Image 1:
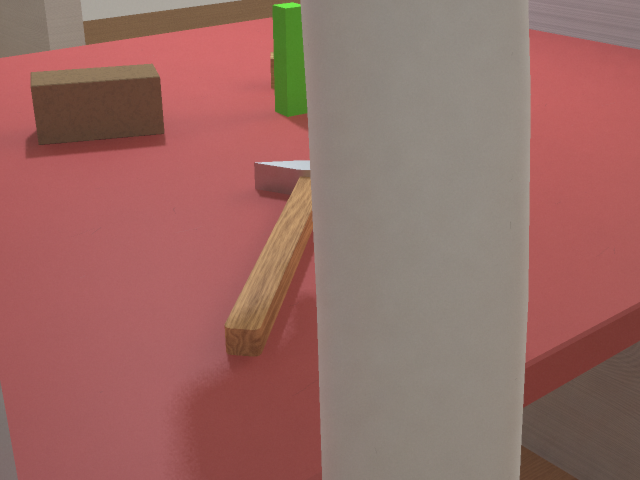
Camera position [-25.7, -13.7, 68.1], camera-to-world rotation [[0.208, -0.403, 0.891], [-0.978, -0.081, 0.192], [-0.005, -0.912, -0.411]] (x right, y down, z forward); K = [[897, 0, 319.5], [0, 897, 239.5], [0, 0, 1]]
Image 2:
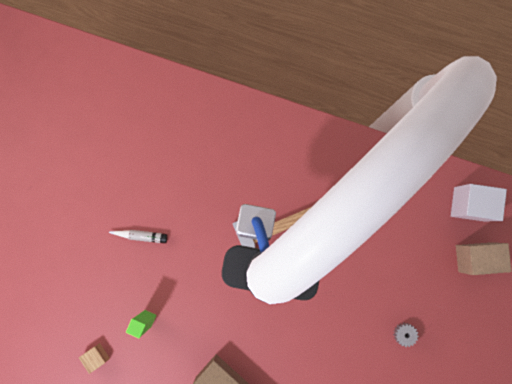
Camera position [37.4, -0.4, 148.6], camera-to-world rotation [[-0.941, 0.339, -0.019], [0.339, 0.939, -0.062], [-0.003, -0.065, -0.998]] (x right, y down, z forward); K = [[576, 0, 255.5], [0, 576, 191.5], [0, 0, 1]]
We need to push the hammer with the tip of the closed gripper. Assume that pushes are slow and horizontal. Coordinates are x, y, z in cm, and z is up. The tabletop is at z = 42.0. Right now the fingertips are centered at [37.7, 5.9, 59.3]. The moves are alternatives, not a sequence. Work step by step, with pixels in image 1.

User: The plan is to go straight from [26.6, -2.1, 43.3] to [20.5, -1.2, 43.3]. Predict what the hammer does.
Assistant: Center of mass: [314, 188]
Path: [314, 249] to [277, 290]
Looking along the push, its line passes 4.1 cm left of the center of mass.
The fingertip meets that side 79° from head-on, so it slides along it, and the force ends up near the center of mass.
Answer: It slides along with almost no turn.

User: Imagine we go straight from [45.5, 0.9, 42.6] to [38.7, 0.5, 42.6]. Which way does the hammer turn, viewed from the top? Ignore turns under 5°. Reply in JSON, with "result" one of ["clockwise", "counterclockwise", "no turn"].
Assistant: Center of mass: [314, 188]
Path: [327, 162] to [314, 190]
Looking along the push, its line passes 0.1 cm right of the center of mass.
That leaves almost no lever to turn it.
Answer: {"result": "no turn"}
